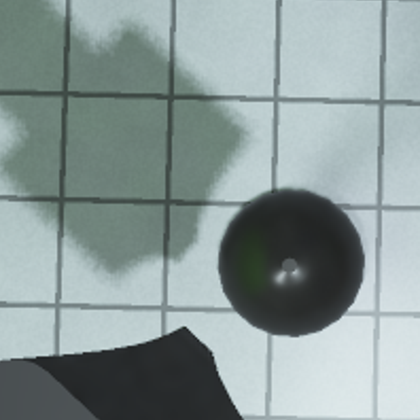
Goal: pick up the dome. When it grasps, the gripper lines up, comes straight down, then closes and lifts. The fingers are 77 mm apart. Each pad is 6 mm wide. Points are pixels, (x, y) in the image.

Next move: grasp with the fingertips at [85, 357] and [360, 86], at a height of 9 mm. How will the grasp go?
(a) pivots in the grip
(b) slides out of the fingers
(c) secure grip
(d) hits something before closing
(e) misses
e
